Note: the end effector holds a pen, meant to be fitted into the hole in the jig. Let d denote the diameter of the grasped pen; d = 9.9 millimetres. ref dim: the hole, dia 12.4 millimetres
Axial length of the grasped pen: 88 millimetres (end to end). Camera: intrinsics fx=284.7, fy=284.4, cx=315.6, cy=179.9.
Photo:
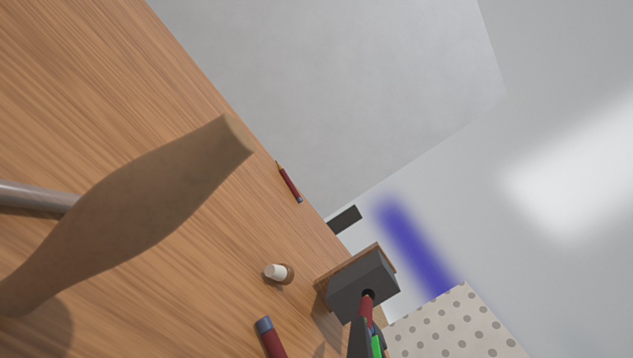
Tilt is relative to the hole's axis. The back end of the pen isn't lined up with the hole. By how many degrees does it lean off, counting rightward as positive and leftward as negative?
-3°

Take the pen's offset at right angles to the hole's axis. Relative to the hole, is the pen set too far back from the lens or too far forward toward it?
Too far forward toward the lens, 3.3 mm.

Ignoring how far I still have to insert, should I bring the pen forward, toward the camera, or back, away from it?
I should bring it back.

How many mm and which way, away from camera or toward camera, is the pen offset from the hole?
3.3 mm toward the camera.

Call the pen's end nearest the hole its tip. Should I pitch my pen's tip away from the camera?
No.

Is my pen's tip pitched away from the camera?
Yes.
